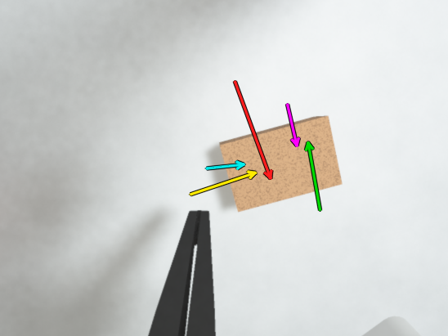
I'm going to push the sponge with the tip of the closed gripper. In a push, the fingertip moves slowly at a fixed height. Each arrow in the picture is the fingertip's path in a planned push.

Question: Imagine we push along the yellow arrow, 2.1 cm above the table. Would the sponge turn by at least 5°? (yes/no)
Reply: no
